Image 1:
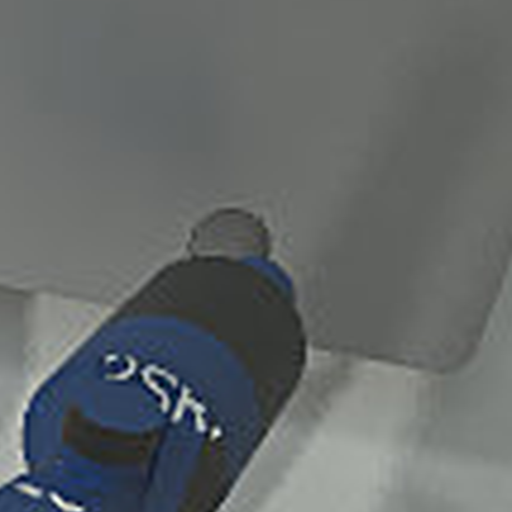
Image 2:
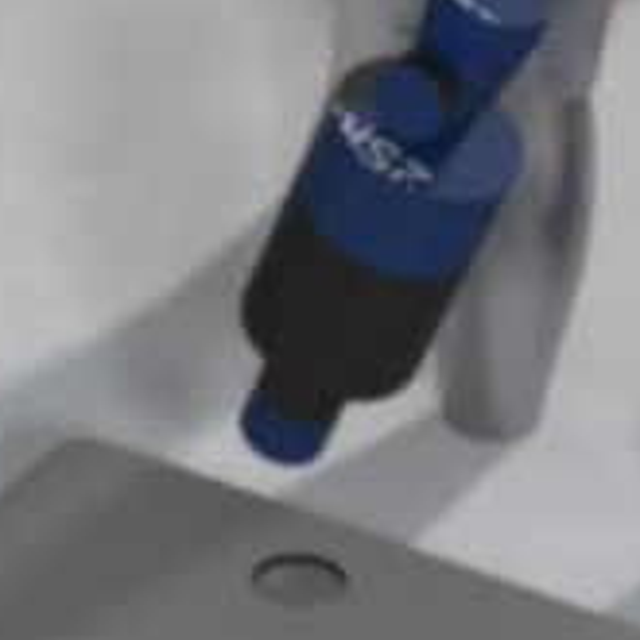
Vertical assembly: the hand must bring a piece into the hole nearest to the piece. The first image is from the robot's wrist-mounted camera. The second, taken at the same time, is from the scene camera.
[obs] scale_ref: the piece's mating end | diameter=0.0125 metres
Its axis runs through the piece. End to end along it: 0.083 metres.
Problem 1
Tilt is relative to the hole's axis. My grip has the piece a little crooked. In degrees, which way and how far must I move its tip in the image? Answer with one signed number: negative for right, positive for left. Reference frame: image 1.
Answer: 19°

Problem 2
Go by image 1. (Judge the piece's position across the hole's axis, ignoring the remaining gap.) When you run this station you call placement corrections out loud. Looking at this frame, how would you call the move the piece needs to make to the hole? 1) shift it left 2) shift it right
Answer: 1

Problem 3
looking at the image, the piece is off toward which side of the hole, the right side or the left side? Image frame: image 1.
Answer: the right side

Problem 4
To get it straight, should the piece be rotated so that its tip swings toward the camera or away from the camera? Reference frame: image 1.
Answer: Toward the camera

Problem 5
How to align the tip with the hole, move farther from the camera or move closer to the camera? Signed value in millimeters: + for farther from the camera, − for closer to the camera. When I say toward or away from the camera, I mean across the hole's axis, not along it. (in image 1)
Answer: 4
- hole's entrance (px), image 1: (230, 246)
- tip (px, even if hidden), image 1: (256, 293)
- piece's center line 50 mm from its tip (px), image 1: (144, 429)
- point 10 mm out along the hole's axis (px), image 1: (234, 272)
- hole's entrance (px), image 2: (299, 580)
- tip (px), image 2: (280, 434)
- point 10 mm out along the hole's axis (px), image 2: (300, 521)
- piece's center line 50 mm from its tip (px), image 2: (408, 171)
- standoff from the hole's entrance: 27 mm
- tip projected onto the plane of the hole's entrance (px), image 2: (277, 595)
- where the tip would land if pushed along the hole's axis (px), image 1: (242, 221)
